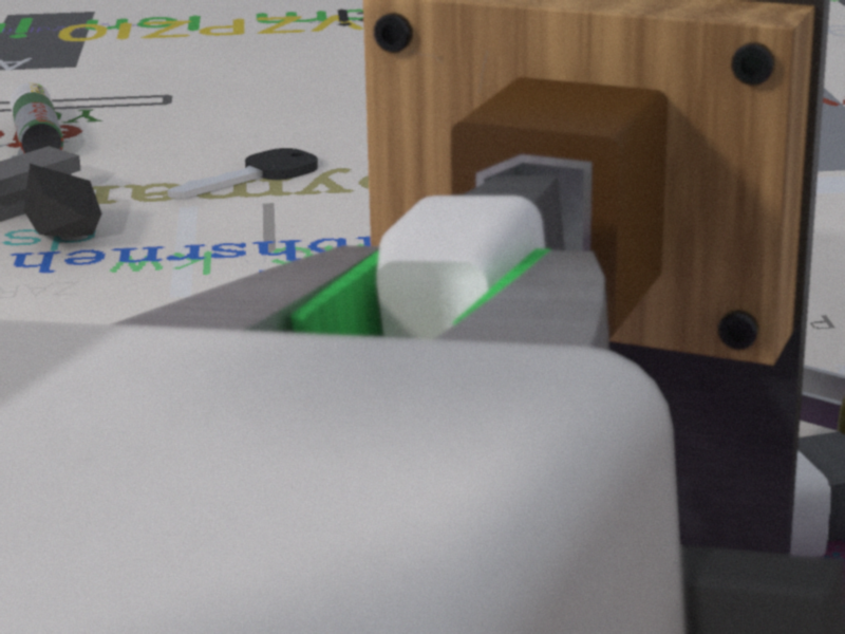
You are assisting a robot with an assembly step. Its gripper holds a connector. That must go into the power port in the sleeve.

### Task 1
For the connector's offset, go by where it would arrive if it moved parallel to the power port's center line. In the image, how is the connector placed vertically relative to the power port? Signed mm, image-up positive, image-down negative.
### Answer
+1.7 mm

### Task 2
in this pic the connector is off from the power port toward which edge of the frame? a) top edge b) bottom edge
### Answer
a

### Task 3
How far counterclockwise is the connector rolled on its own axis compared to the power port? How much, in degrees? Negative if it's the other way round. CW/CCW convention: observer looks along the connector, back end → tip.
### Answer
6

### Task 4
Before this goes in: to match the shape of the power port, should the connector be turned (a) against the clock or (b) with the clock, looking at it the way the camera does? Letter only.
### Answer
b

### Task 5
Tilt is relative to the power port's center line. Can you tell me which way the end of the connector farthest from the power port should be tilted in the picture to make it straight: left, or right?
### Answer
Left

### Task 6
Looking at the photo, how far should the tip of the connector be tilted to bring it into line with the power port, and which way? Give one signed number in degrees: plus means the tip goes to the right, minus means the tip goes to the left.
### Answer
3°

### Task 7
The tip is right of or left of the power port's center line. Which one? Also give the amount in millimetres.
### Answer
0.9 mm right
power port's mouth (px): [532, 232]
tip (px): [514, 246]
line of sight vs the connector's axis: 27°
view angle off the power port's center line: 28°
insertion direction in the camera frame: [0.39, -0.37, 0.84]
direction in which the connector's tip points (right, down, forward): [0.34, -0.38, 0.86]
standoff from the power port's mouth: 10.4 mm
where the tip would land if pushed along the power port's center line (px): [539, 221]
